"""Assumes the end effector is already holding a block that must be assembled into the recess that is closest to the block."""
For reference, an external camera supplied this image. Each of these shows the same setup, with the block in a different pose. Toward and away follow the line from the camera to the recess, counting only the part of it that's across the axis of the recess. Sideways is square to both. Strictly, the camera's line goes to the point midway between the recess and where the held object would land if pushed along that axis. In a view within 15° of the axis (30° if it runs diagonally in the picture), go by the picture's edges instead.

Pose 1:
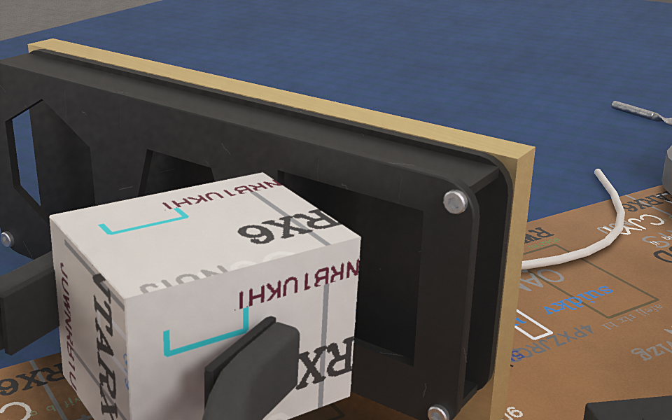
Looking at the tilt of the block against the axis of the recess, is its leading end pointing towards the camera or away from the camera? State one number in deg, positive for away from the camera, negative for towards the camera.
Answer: -14.7
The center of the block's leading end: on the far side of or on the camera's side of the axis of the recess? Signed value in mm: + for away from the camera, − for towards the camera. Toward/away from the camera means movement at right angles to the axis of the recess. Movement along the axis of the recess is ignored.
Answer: +0.9
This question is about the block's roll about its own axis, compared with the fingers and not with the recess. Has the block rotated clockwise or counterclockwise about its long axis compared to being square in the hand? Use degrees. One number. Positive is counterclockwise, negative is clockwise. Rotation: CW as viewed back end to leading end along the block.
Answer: -0.1
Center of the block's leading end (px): (305, 280)

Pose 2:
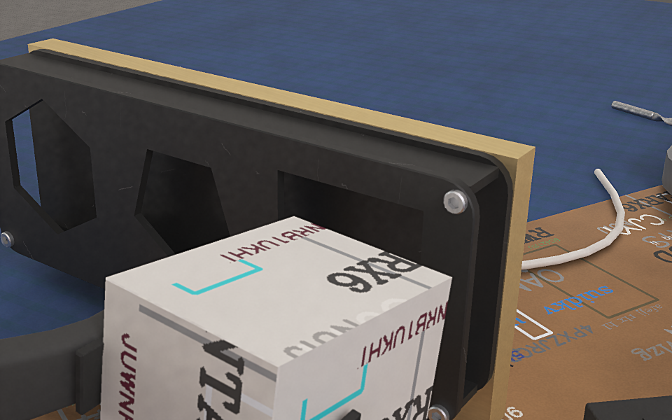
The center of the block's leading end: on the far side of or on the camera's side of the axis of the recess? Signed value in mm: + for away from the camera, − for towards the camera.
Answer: -15.9
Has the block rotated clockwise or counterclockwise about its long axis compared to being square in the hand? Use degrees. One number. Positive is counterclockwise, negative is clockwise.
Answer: +7.0
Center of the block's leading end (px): (357, 331)
